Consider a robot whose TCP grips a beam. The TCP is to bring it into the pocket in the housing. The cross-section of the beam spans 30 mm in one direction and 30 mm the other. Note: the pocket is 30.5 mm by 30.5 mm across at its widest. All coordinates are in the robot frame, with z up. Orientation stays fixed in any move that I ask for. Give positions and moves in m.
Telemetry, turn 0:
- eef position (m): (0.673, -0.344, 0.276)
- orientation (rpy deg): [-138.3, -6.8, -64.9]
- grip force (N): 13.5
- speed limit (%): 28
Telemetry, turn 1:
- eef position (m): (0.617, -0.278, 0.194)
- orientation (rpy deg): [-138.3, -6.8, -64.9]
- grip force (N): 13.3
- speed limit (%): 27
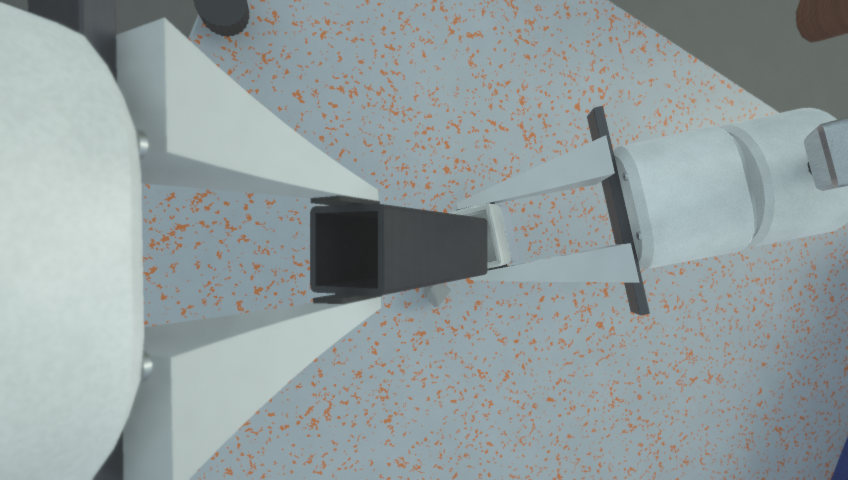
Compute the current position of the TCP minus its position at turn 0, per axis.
(-0.056, 0.066, -0.082)
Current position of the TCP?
(0.617, -0.278, 0.194)
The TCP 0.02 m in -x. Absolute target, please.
(0.597, -0.278, 0.194)
